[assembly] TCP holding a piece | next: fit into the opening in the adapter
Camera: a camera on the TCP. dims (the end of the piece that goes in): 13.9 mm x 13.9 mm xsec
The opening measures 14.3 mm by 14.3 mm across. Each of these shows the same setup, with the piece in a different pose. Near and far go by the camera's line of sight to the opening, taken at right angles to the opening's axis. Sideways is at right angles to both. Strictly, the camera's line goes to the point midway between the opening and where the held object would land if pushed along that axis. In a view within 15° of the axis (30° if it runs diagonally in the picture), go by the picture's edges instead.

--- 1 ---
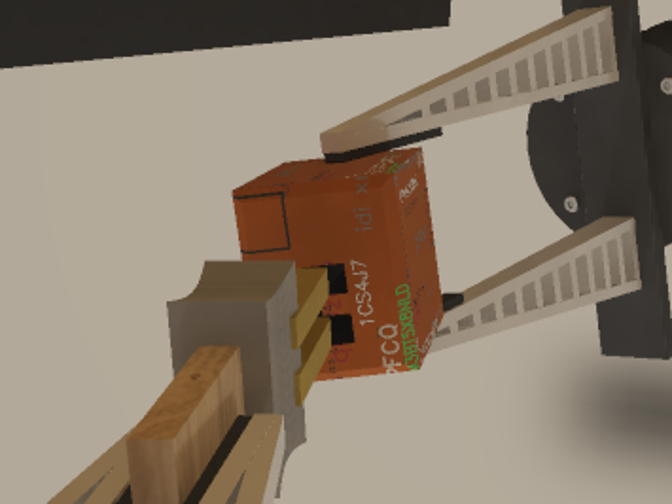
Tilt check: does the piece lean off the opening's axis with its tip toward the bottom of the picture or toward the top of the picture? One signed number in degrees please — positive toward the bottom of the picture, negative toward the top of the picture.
-7
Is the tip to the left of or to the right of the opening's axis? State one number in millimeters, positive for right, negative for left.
-1
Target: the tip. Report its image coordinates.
(287, 306)

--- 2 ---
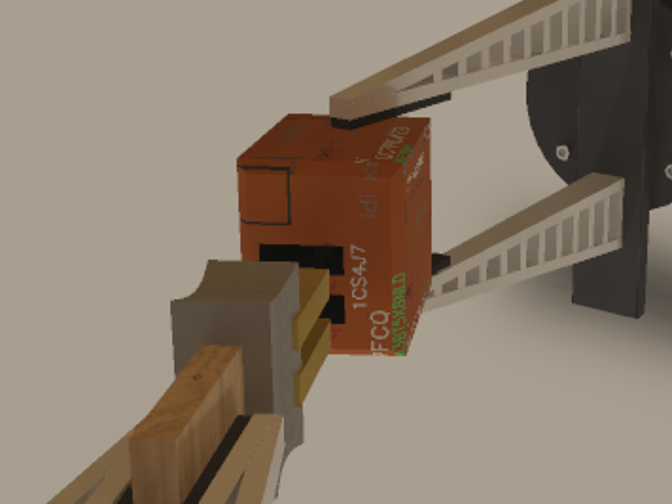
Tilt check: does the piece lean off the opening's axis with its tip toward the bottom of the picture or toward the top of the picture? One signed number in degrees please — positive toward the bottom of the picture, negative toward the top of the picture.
0
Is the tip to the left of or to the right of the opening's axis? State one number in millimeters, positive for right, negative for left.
0
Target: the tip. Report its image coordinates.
(288, 306)

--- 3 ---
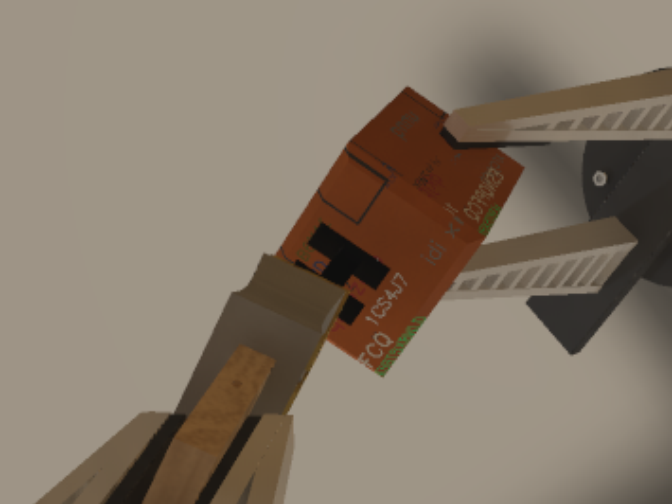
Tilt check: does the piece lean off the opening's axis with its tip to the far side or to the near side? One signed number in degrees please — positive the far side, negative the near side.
+9
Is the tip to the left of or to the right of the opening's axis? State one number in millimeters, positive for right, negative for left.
-2
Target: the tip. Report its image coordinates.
(295, 306)

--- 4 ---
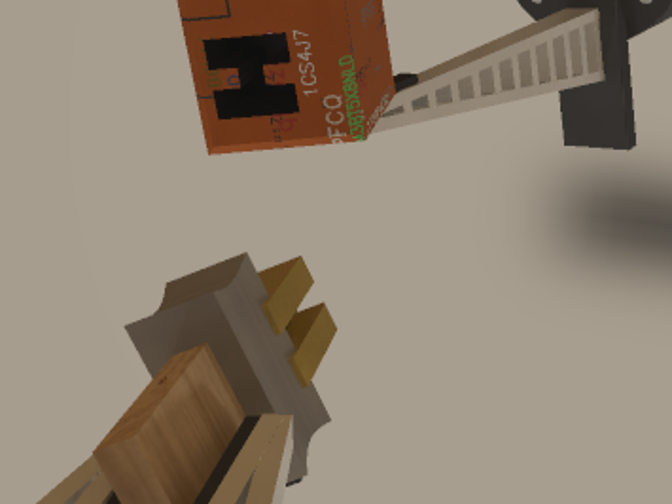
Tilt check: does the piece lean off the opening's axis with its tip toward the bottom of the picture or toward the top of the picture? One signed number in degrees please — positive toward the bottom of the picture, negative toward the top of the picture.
+3
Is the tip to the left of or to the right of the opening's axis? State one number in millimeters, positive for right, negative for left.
+8
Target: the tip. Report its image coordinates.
(281, 306)

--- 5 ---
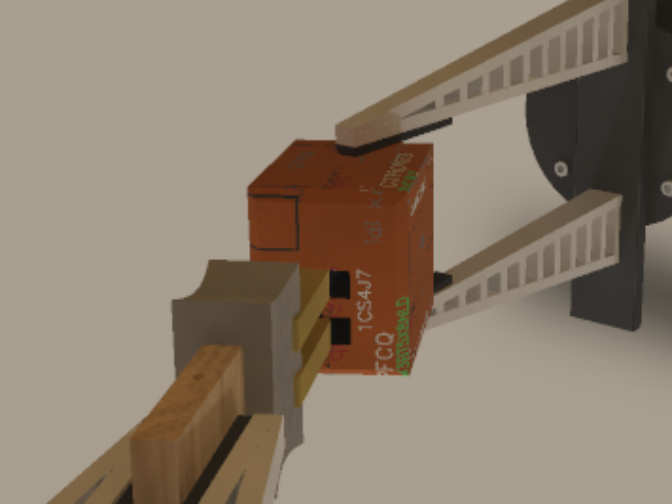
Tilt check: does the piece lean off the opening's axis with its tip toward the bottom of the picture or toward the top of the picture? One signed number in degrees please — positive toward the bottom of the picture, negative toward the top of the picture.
0
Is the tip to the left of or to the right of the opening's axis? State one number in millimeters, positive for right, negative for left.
+1
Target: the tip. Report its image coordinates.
(288, 306)

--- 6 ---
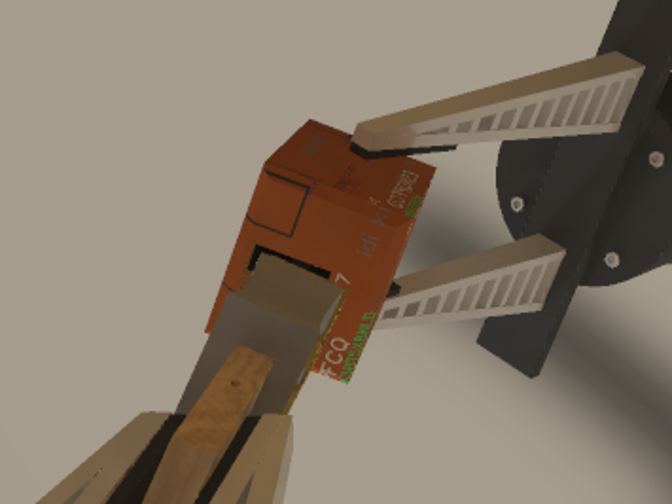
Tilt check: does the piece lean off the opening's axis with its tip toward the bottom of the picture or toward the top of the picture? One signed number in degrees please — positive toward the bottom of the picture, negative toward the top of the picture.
0
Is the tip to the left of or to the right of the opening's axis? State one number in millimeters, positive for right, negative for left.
+8
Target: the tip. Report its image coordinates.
(294, 306)

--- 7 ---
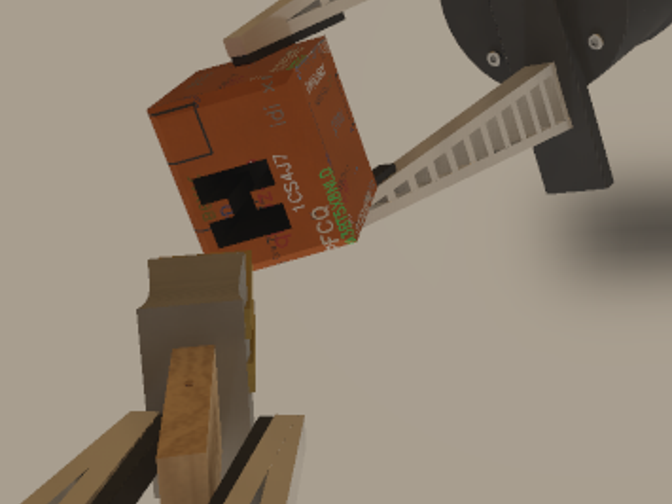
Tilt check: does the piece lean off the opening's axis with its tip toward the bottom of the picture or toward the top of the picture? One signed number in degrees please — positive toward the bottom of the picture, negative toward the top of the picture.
-4
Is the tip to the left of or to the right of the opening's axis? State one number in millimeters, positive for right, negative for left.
+1
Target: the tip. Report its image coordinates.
(208, 291)

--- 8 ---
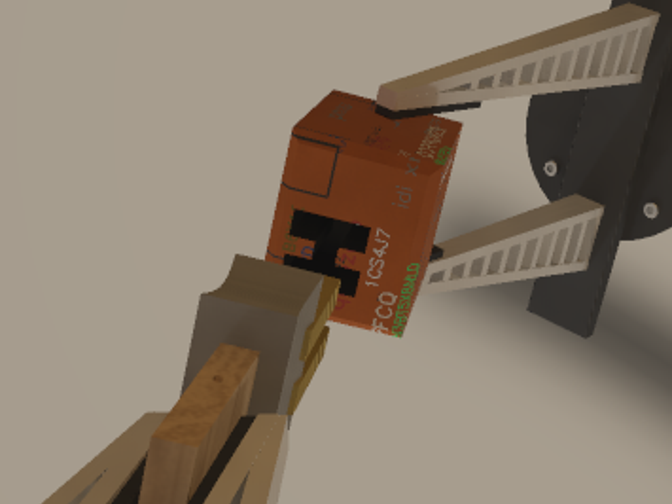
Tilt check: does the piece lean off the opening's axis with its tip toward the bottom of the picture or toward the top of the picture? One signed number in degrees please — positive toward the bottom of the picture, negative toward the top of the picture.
0
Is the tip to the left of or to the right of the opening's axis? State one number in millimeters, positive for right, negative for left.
0
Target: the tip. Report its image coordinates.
(291, 306)
